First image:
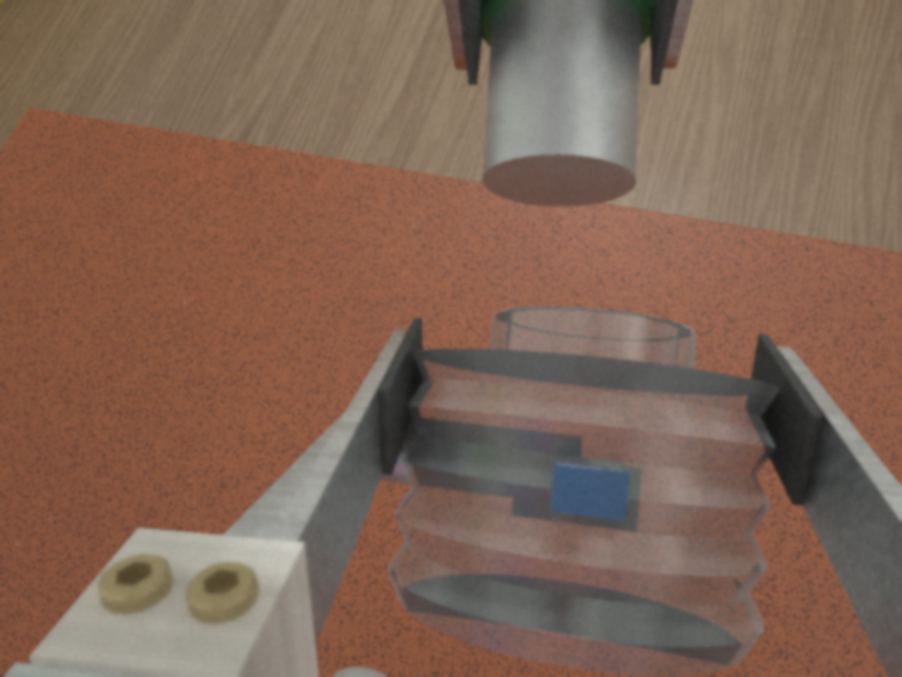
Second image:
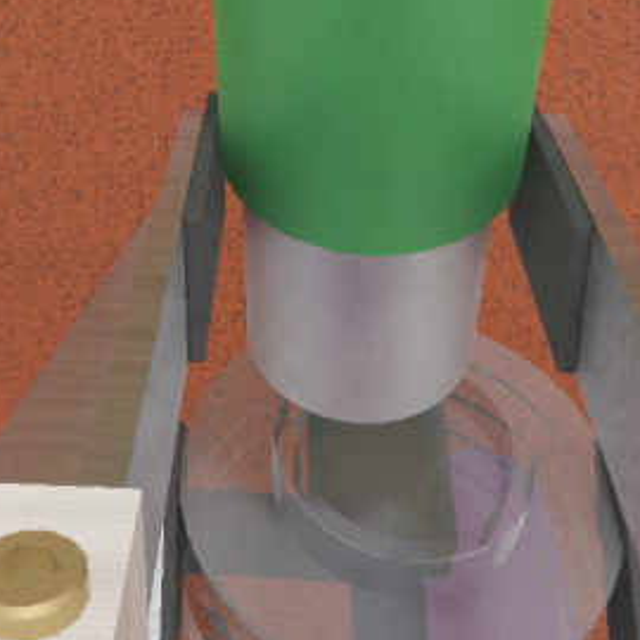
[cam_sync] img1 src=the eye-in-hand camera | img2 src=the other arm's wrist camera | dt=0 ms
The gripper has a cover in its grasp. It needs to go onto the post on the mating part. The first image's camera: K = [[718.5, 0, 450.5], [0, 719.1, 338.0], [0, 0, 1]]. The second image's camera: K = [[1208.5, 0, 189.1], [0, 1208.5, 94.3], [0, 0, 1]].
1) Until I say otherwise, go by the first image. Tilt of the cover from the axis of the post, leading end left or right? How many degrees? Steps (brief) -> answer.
Leading end at (592, 325)
30 mm back along its center line: (574, 508)
If it were straight, that would be at (584, 509)
The difference has a component of 9.8 px left
At about 6.29 px/mm, that's 9.8 / 6.29 = 1.6 mm
Its rear end leans asin(1.6 / 30) = 3° that way, so its leading end points right
Answer: 3 degrees right
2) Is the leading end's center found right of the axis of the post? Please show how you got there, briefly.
Leading end at (592, 325), post at (557, 183)
Gap along the axis ≈ 23.9 mm
Pushed straight on, it lands at (597, 187)
Its miss has a component of 39.8 px right
Scale that way ≈ 5.95 px/mm
Offset = 39.8 / 5.95 = 6.7 mm
Answer: Yes
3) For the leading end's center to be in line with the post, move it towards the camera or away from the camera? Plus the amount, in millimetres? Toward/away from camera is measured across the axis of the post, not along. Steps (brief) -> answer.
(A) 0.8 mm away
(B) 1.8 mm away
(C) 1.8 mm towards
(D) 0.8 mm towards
The first image: leading end at (592, 325), post at (557, 183)
The second image: leading end at (404, 441), post at (358, 329)
Let g be the gap along the axis, d the offset away from the first image's camera, and s the offset to the right in the first image
s ≈ 6.7 mm
In the first image it looks 23.1 mm out along the axis: 0.94 g + 0.34 d - 0.01 s = 23.1
In the second image it looks 13.7 mm out along the axis: 0.64 g - 0.76 d - 0.04 s = 13.7
Solving: g = 24.0 mm, d = 1.8 mm
Answer: C
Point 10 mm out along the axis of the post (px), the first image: (555, 240)
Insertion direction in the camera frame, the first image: [0.06, -0.99, 0.12]
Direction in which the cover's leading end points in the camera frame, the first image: [0.12, -0.99, 0.11]
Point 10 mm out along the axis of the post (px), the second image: (355, 383)
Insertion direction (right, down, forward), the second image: [-0.05, -0.78, -0.63]
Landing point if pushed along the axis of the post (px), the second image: (417, 318)
